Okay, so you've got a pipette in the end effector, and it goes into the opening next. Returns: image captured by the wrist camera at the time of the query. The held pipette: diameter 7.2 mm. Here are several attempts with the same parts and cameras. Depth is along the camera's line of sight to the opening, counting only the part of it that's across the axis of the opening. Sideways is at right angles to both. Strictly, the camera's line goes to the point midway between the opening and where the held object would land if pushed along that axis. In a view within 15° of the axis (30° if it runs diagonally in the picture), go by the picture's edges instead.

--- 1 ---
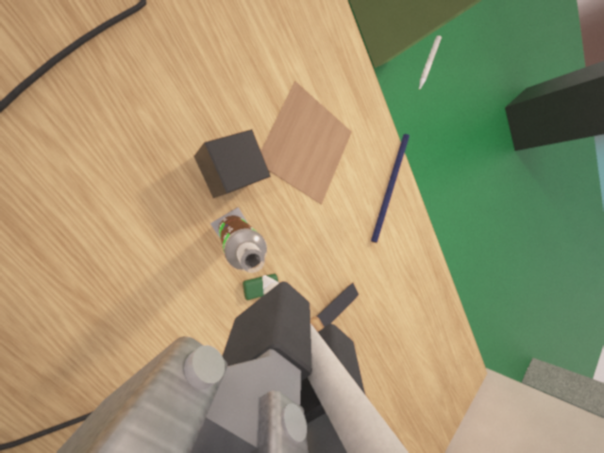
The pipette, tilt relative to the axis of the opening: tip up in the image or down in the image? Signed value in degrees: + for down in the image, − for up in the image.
0.0
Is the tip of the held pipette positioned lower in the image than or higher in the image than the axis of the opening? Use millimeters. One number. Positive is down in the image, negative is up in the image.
2

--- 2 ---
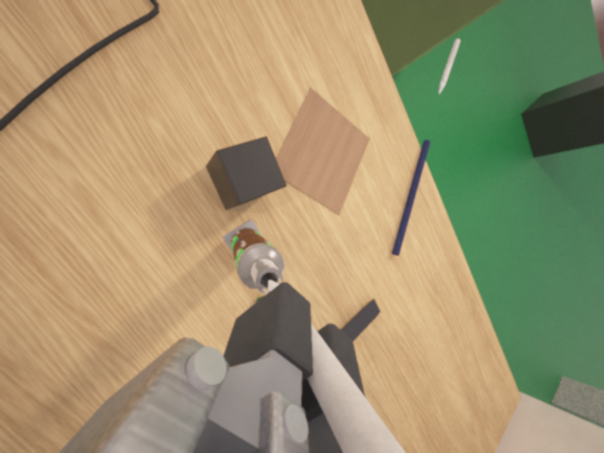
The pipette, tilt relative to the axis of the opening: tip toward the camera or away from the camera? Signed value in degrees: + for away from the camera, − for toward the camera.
0.0
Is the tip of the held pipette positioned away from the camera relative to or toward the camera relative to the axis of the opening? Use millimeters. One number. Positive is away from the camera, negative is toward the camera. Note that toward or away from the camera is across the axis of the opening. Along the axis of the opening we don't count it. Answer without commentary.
0

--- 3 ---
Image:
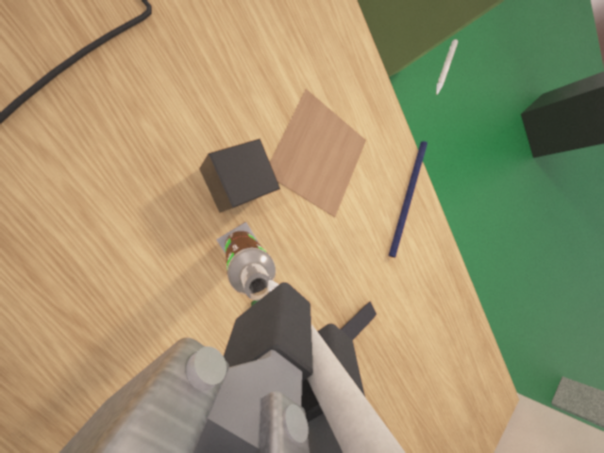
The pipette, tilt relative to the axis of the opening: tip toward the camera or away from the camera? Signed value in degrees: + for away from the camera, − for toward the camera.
0.0

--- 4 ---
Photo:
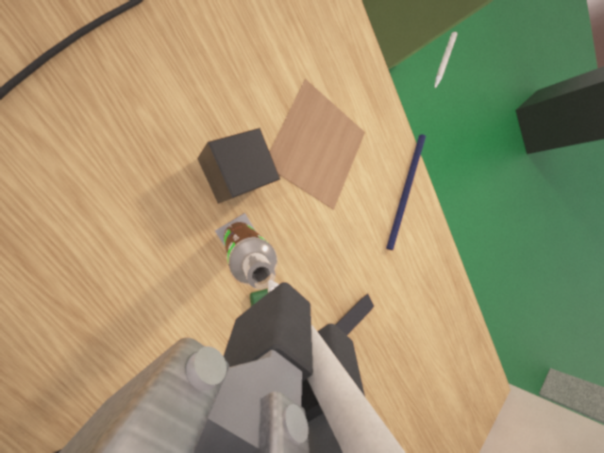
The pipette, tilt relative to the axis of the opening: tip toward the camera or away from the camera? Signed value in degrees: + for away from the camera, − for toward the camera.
1.5
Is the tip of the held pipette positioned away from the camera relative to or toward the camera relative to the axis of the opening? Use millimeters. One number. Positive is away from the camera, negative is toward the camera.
4

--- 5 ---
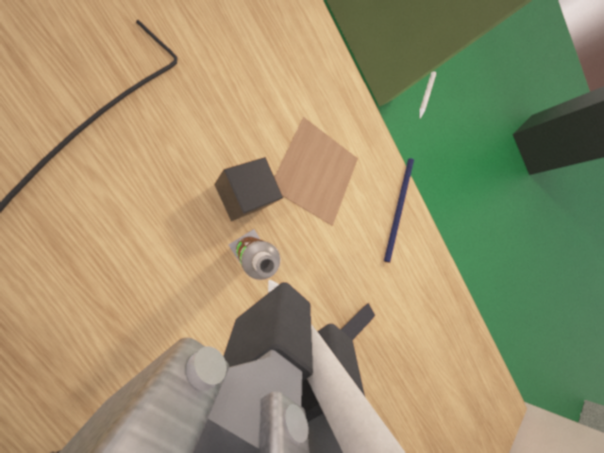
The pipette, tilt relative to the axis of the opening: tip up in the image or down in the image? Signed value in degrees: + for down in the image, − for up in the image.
-5.5
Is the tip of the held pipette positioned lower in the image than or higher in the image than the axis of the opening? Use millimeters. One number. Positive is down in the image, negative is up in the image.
2

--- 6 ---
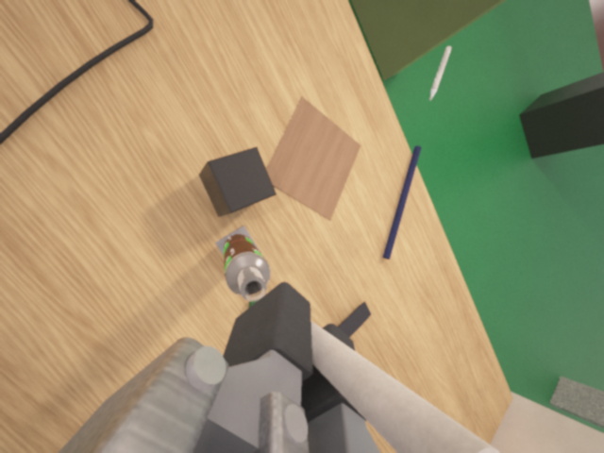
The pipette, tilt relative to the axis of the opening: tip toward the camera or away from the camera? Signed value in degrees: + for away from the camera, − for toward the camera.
6.1
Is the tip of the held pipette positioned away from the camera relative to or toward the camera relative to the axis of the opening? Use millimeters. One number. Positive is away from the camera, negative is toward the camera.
1

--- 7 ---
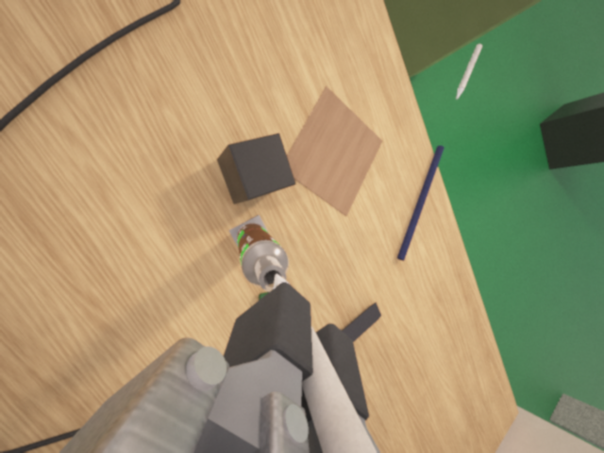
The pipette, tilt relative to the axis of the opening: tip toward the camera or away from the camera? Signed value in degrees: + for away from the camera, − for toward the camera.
-0.7
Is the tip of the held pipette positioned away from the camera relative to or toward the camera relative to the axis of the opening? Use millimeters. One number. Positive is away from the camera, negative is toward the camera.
-1

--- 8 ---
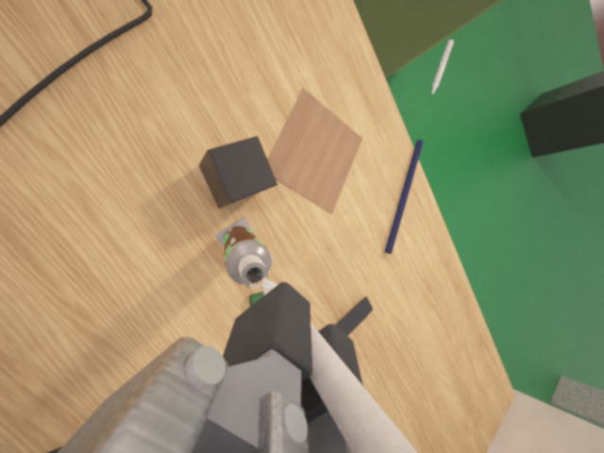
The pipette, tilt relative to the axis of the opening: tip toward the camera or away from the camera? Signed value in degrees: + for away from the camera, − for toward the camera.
-1.6
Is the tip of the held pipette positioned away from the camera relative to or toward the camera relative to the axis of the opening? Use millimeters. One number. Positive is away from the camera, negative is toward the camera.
2
